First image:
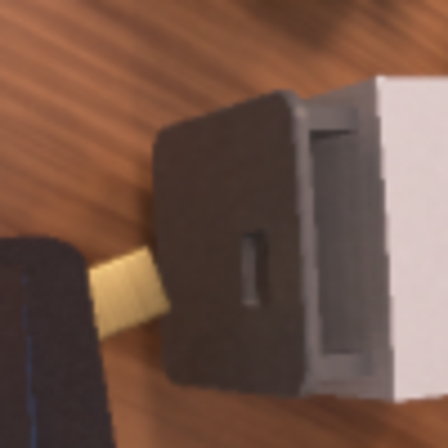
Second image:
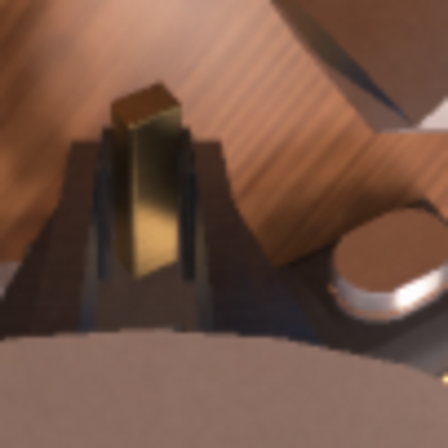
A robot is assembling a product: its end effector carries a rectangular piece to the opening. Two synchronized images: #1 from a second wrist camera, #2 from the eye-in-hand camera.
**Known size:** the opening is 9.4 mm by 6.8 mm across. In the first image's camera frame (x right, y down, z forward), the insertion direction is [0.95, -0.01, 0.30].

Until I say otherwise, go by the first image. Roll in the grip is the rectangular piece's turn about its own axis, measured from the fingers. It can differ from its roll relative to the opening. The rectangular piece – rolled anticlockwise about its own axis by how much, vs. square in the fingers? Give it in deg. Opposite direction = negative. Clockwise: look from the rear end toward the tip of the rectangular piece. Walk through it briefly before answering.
Across its tip, its midline runs from (137, 247) to (161, 313)
Square in the fingers, that would run from (146, 249) to (152, 310)
So it's rolled about 31° anticlockwise
Final answer: +31
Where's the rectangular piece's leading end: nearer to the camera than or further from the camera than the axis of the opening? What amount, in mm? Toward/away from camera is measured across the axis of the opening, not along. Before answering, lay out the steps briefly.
The first image: tip at (149, 280), opening at (255, 269)
The second image: tip at (146, 257), opening at (168, 342)
Let g be the gap along the axis, d the offset away from the first image's camera, and s the offset downward in the first image
s ≈ 0.7 mm
In the first image it looks 13.8 mm out along the axis: 0.87 g + 0.49 d = 13.8
In the second image it looks -8.4 mm across the axis (right is positive): -0.67 d - 0.75 s = -8.4
Solving: g = 9.2 mm, d = 11.8 mm
Final answer: further, 11.8 mm
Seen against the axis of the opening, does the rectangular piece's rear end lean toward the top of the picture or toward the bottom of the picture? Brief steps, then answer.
Tip at (149, 280)
10 mm back along its center line: (83, 307)
If it were straight, that would be at (77, 283)
The difference has a component of 23.6 px toward the bottom of the picture
At about 7.91 px/mm, that's 23.6 / 7.91 = 3.0 mm
Its rear end leans asin(3.0 / 10) = 17° that way, so its tip points toward the top of the picture
Final answer: down
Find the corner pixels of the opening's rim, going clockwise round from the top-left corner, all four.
(240, 233), (267, 230), (270, 307), (244, 307)
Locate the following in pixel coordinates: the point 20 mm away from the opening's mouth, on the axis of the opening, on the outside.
(106, 276)
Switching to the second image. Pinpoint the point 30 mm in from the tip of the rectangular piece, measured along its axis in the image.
(146, 137)
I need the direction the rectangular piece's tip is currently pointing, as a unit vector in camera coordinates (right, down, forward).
[0.00, 0.75, 0.66]
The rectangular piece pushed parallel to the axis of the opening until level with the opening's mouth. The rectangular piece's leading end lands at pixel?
(133, 295)
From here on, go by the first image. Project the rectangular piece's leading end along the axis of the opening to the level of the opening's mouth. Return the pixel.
(212, 277)
